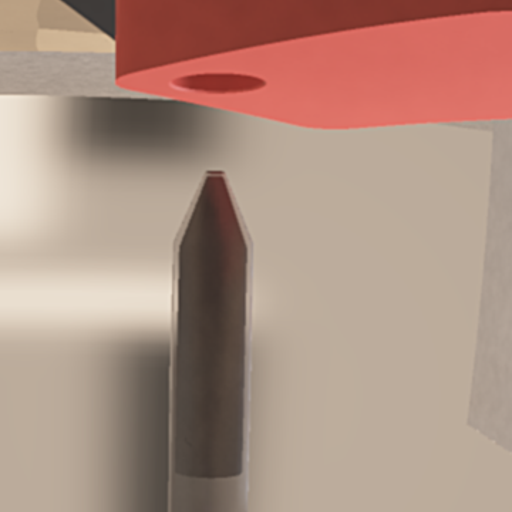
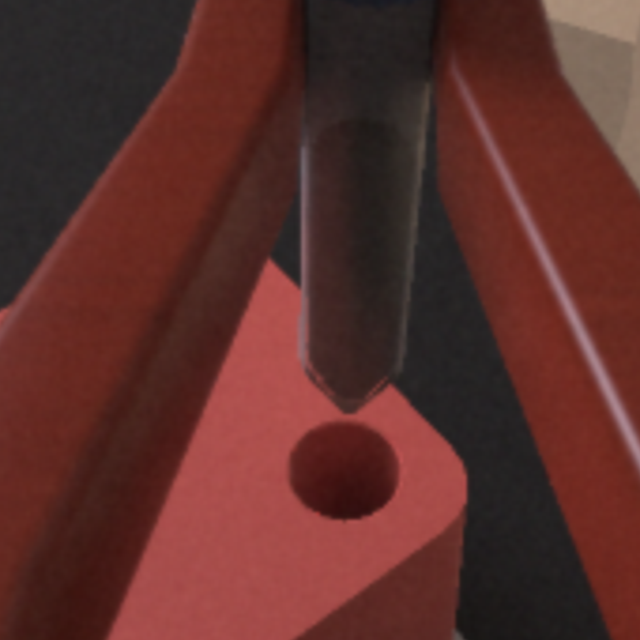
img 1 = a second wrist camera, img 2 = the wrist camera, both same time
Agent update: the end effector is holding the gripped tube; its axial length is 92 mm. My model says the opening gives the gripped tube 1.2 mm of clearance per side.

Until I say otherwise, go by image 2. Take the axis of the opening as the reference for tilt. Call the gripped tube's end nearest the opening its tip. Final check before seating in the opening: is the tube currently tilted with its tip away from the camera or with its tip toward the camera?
It is tilted with its tip 5° away from the camera.
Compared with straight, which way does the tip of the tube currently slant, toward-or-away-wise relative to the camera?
Away from the camera
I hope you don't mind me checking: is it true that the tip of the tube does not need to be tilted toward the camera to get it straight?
No
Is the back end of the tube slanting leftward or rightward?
It slants rightward.
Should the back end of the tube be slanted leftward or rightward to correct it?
It should be slanted leftward.
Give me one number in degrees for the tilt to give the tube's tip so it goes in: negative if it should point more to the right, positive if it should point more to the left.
-2°
